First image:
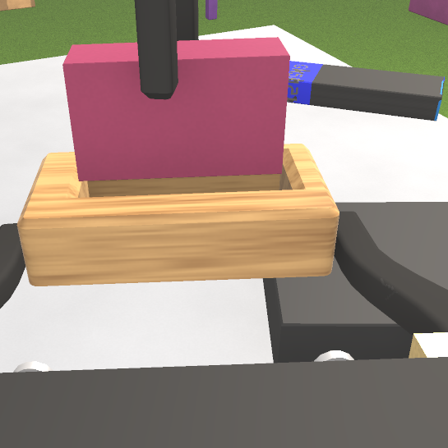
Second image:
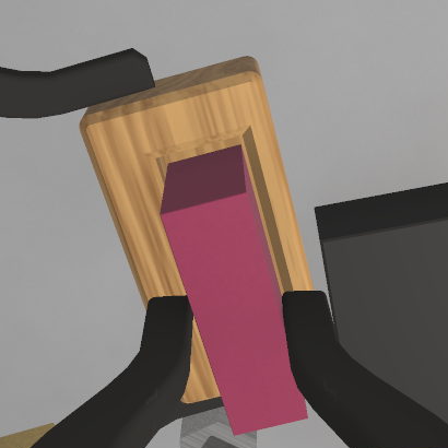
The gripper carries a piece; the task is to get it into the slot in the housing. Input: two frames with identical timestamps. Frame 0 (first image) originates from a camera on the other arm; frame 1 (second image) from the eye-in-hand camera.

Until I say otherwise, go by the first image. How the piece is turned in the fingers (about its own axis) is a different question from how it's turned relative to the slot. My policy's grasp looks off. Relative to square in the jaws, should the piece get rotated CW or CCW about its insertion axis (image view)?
CW

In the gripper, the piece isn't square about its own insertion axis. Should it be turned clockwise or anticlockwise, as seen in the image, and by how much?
clockwise, 13°

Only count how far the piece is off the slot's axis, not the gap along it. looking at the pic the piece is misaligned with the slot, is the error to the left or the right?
to the left

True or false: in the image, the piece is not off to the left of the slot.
False

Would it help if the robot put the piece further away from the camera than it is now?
No

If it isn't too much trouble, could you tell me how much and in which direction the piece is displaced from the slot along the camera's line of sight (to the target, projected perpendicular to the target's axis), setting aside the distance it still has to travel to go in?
1.0 mm away from the camera
